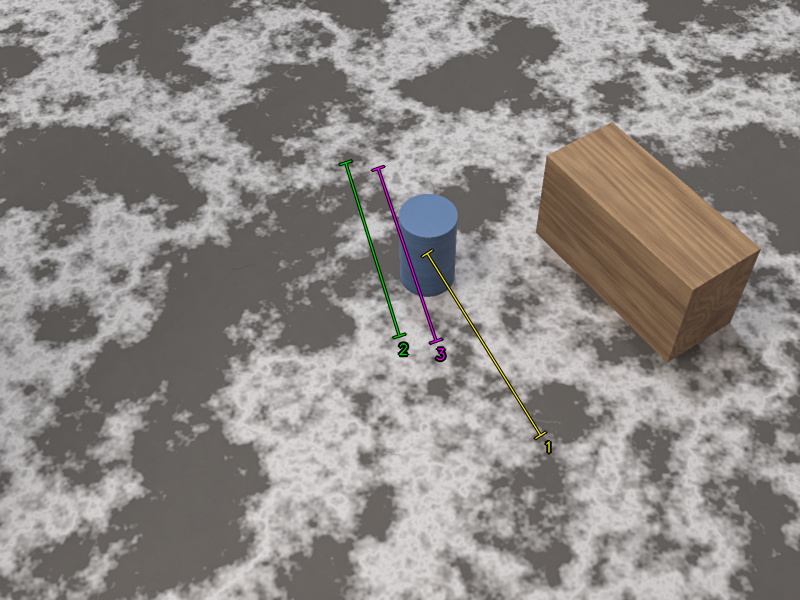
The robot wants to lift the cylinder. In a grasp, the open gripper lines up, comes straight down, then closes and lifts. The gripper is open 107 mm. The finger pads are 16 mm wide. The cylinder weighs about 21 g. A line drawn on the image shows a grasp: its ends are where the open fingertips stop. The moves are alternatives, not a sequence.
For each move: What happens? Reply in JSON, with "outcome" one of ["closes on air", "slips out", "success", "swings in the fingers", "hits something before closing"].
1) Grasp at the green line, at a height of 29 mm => {"outcome": "closes on air"}
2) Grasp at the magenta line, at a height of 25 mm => {"outcome": "success"}
